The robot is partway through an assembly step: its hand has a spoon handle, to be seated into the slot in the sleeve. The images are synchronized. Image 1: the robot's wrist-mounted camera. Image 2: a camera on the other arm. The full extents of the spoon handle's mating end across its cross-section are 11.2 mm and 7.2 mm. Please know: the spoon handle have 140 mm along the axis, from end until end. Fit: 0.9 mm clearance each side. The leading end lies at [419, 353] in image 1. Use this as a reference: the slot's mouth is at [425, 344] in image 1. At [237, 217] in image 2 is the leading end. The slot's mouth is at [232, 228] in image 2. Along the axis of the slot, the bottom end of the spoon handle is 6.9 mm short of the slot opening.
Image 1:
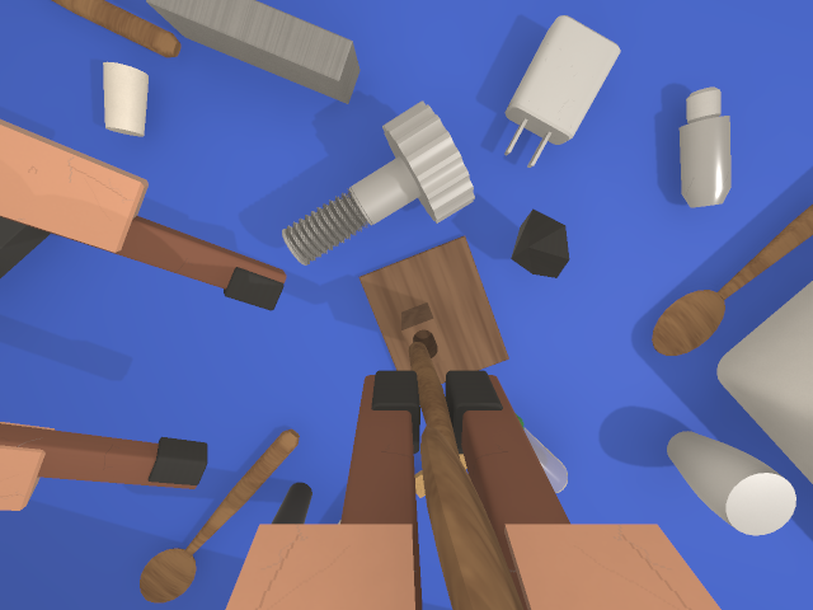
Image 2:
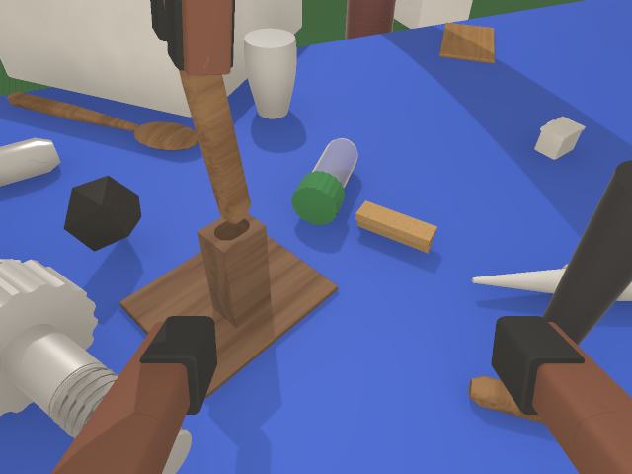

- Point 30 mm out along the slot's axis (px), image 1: [430, 367]
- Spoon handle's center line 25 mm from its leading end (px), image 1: [422, 367]
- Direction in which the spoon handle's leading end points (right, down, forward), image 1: [0.00, -0.06, 1.00]
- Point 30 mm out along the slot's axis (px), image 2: [222, 156]
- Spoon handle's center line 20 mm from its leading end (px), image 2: [225, 169]
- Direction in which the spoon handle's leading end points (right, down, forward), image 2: [0.07, 0.70, 0.71]
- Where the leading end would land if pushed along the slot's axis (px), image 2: [239, 232]
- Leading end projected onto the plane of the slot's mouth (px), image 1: [418, 348]
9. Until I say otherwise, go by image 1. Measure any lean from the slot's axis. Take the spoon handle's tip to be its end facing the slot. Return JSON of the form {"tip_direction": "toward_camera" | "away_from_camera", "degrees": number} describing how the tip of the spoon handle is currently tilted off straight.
{"tip_direction": "away_from_camera", "degrees": 5}
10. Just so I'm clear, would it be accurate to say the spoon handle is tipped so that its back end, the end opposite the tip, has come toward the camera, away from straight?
Yes
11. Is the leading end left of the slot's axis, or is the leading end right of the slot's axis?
Left
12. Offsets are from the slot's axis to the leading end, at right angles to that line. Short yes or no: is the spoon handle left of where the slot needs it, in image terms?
Yes
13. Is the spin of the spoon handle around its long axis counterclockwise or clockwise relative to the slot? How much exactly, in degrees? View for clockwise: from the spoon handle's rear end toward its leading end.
2° counterclockwise
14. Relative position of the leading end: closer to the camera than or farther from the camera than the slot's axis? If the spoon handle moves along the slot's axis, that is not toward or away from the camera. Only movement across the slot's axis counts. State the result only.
Farther
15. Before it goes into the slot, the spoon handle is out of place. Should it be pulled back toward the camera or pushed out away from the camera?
Pulled back
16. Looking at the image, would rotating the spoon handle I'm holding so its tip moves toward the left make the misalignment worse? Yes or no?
Yes
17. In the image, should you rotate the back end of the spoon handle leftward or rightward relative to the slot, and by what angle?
Leftward, 2°
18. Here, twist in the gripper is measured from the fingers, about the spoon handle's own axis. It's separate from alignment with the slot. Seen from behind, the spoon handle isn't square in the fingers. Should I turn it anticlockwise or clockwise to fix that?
clockwise
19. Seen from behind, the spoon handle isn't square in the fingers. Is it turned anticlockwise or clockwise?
anticlockwise
